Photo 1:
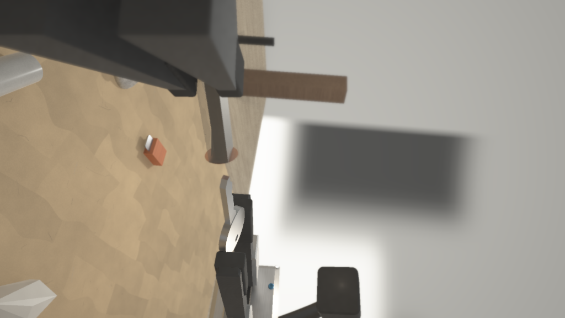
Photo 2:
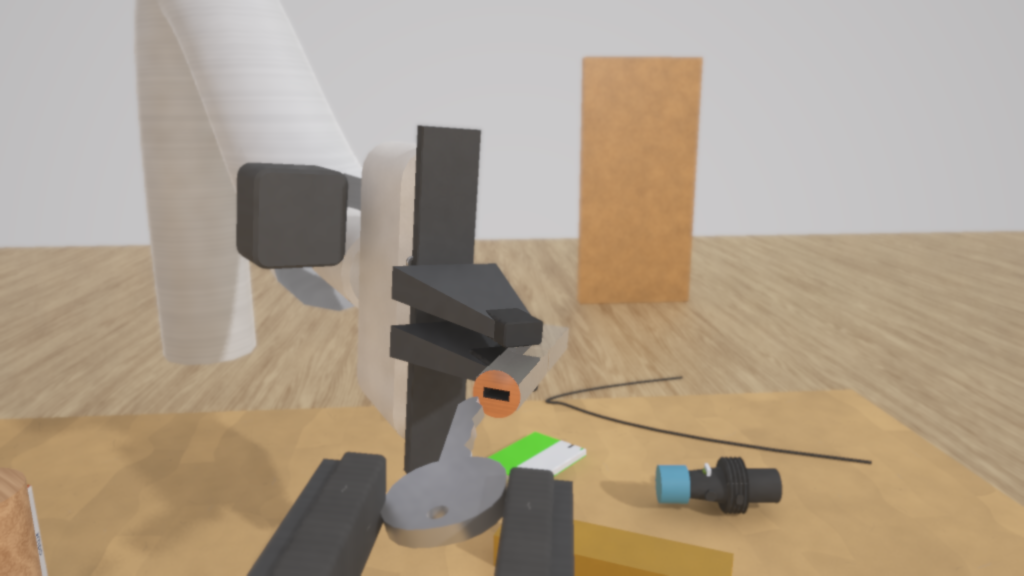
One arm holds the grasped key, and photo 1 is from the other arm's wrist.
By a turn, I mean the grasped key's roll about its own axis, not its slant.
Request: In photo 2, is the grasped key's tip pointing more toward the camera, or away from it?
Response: away
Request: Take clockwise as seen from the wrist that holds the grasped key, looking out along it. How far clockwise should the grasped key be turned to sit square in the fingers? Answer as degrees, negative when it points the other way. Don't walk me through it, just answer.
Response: +15
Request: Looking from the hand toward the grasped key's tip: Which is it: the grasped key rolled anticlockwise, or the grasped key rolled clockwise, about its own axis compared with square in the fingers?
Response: anticlockwise
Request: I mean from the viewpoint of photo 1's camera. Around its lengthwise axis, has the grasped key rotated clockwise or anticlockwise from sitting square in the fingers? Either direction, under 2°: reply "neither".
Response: clockwise
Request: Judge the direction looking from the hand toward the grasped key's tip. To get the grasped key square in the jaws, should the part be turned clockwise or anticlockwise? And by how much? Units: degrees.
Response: clockwise, 15°
